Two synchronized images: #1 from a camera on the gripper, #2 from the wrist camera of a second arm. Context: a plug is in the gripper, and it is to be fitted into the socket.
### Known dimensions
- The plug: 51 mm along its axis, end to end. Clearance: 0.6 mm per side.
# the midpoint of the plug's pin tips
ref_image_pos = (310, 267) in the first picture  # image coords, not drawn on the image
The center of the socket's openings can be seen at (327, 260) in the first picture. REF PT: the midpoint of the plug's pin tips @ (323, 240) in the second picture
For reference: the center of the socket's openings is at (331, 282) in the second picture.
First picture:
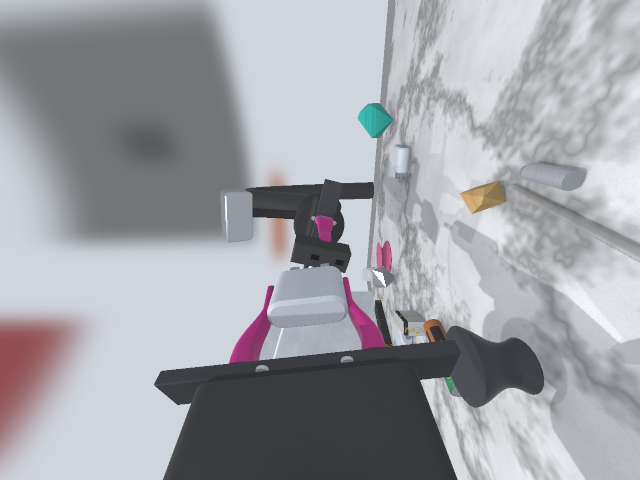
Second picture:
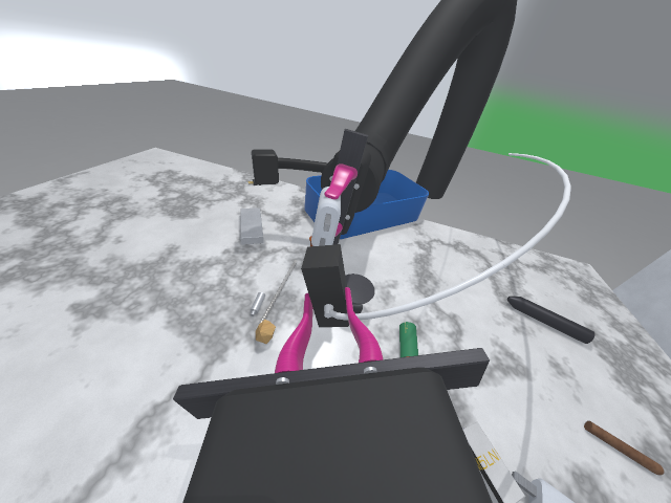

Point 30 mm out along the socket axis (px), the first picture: (329, 279)
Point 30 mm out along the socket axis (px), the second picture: (334, 255)
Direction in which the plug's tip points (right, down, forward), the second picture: [-0.02, 0.59, -0.81]
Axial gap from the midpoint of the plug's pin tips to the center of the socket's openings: 27 mm
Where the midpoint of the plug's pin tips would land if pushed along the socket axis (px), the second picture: (319, 264)
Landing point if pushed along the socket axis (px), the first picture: (311, 250)
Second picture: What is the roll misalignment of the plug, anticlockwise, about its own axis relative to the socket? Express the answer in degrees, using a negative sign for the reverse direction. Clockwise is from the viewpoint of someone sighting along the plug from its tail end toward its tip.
21
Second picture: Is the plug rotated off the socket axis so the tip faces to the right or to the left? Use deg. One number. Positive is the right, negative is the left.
2
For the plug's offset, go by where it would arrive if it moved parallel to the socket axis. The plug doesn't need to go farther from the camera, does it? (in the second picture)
Yes, it does.
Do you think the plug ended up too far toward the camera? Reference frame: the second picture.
Yes
